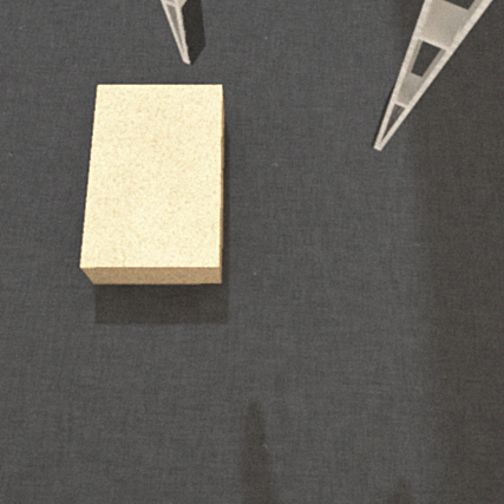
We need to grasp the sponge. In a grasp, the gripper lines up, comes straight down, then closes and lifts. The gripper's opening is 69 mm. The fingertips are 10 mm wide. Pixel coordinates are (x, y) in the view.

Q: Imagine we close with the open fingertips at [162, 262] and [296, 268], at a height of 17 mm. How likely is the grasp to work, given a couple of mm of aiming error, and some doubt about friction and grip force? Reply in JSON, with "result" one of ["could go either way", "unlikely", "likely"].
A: {"result": "unlikely"}
